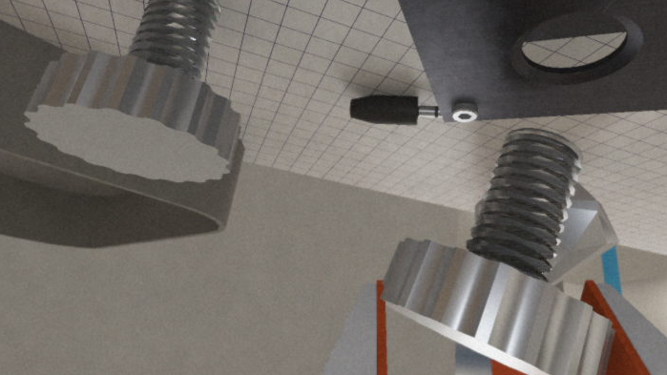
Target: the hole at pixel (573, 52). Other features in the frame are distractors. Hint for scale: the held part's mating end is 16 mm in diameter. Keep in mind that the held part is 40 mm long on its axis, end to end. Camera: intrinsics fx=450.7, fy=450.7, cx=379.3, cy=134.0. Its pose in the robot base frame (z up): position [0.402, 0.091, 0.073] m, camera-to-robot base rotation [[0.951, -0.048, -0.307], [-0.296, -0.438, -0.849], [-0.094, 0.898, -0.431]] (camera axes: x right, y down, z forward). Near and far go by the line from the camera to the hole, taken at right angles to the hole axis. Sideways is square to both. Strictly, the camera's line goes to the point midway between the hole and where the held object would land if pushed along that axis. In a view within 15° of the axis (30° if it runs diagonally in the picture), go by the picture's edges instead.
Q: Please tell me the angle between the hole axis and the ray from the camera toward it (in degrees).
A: 55 degrees
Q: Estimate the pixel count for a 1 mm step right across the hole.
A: 6.4
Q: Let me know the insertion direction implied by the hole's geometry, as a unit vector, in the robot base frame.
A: [0.00, 0.00, -1.00]
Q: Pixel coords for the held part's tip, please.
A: (543, 147)
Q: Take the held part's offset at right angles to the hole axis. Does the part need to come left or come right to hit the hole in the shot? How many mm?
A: Right, 6.6 mm
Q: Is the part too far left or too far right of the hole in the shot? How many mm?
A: Left, 6.6 mm
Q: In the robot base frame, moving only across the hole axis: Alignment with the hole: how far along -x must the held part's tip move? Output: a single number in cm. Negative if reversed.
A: -0.52
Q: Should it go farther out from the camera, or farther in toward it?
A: Farther in toward the camera, 18.6 mm.
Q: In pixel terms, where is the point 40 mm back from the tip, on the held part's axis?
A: (477, 345)
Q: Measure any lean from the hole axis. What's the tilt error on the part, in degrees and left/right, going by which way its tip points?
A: 18° right
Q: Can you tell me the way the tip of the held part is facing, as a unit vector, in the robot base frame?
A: [0.32, -0.06, -0.95]
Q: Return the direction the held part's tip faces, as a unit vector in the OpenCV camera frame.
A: [0.41, -0.84, 0.36]
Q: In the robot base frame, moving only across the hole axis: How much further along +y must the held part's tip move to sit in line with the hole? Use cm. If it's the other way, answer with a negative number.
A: +1.91
